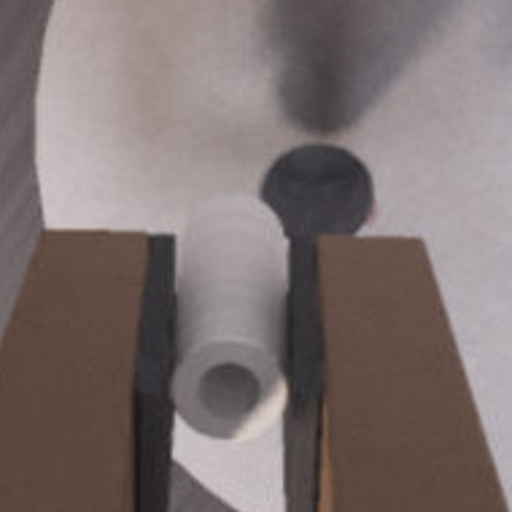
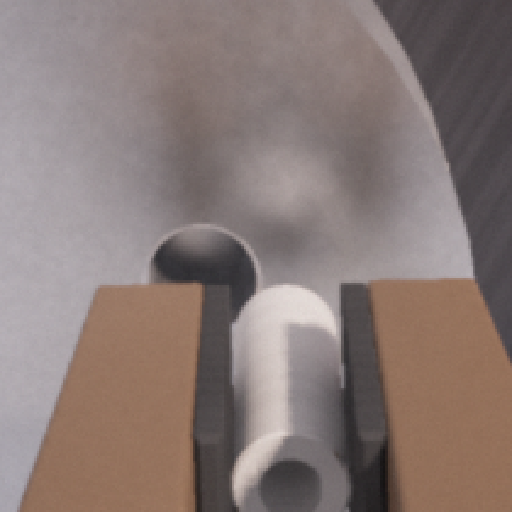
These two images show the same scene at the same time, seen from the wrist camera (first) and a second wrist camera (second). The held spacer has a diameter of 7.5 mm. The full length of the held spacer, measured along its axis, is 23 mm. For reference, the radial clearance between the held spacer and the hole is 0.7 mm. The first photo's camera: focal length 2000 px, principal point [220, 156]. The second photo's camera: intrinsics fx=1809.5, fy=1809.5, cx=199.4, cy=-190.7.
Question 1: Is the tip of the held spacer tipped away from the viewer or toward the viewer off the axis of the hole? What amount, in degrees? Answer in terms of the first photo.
0.0°
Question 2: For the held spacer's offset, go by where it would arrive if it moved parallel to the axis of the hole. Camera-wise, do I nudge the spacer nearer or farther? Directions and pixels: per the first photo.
farther
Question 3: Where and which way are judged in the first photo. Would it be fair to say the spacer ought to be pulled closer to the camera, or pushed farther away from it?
pushed
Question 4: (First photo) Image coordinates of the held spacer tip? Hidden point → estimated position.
[232, 240]
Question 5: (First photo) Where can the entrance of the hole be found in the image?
[318, 198]
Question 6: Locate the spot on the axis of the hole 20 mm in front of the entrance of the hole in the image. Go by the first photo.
[327, 313]
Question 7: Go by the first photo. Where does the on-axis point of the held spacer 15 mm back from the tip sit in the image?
[230, 333]
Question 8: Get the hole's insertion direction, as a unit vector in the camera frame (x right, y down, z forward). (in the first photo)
[0.01, -0.38, 0.93]
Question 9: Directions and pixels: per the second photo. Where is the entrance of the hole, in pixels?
[201, 282]
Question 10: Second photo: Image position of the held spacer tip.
[286, 333]
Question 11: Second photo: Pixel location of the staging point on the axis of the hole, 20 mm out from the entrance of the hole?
[192, 396]
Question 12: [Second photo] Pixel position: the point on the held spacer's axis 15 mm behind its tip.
[289, 428]
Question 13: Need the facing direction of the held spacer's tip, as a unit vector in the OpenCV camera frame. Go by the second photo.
[0.03, -0.14, 0.99]
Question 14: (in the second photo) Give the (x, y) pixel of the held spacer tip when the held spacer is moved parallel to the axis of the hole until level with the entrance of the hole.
[284, 284]
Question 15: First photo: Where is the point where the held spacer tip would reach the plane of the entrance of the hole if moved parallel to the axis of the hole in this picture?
[233, 191]
